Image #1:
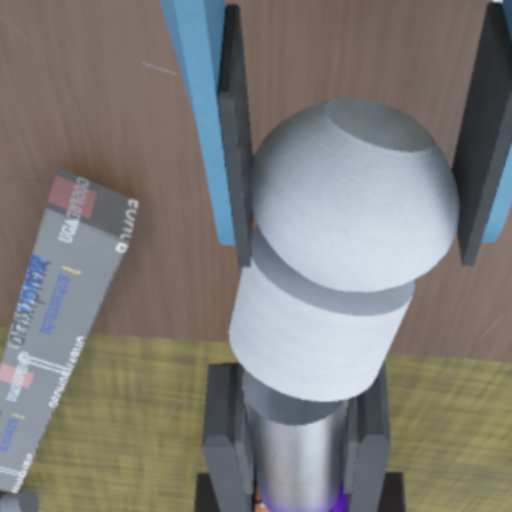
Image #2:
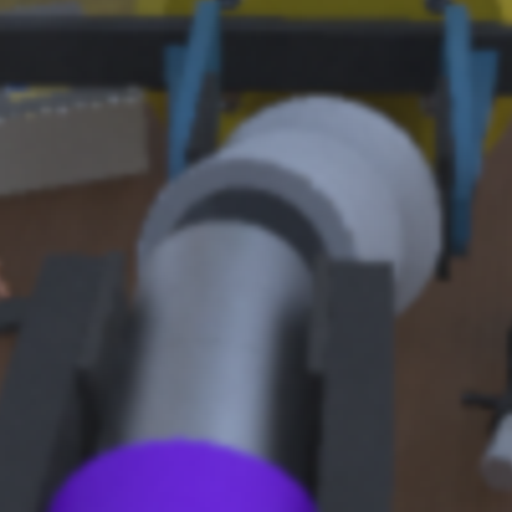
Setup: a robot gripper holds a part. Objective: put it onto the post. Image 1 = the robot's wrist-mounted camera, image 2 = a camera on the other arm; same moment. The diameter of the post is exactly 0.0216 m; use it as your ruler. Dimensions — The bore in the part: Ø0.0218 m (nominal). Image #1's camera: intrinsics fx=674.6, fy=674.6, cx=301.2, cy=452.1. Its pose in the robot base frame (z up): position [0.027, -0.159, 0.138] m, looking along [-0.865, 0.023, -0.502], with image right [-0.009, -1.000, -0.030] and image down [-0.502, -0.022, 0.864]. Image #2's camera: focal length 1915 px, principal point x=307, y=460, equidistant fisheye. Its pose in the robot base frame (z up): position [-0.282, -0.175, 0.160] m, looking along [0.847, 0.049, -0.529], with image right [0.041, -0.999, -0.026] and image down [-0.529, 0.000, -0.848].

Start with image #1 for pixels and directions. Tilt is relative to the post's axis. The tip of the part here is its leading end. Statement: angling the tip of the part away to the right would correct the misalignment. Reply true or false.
true

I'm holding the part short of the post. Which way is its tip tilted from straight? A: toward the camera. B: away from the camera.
A

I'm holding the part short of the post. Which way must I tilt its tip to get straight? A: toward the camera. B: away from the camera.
B

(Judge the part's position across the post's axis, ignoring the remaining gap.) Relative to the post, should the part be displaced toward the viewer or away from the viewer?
Toward the viewer

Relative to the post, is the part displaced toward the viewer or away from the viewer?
Away from the viewer

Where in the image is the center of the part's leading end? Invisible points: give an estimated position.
x=304, y=347

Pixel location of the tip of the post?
x=295, y=379

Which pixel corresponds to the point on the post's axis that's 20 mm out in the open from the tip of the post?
x=293, y=314

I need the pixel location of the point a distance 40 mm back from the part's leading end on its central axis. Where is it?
x=373, y=140

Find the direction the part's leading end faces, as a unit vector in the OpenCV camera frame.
[-0.25, 0.65, 0.72]

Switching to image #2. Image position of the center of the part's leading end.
x=247, y=273

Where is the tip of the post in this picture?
x=226, y=303

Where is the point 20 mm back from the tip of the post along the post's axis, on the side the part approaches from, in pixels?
x=238, y=226

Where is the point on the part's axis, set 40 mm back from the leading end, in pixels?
x=339, y=206

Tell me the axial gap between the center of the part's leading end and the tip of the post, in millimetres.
9.3 mm

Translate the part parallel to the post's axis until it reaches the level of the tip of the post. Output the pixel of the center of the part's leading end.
x=241, y=311

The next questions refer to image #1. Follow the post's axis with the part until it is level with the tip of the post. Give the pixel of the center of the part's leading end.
x=305, y=375

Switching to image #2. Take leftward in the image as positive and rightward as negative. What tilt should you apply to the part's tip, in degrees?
-17°
